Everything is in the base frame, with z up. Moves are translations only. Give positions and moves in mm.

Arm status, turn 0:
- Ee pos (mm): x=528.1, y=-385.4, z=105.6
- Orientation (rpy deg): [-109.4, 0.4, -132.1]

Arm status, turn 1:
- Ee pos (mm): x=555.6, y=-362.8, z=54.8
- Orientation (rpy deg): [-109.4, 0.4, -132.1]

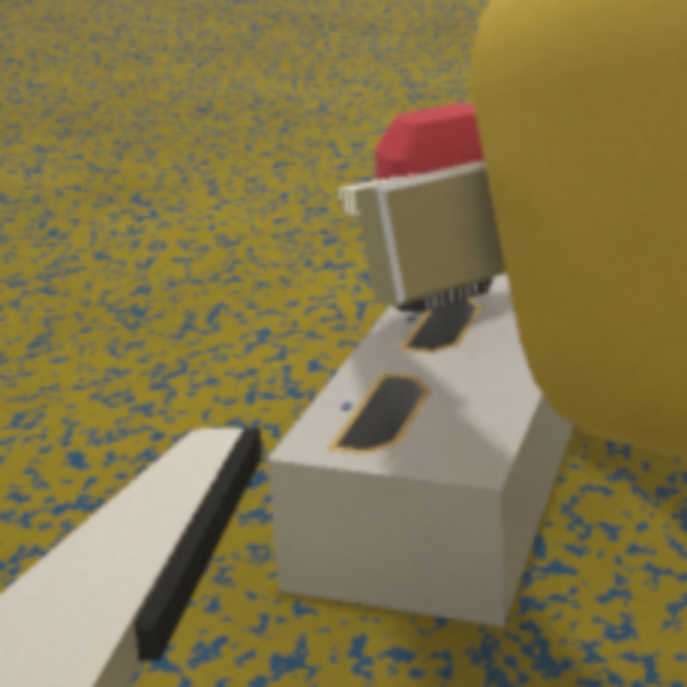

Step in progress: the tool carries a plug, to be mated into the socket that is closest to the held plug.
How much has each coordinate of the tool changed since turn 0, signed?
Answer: x=27.5, y=22.6, z=-50.8
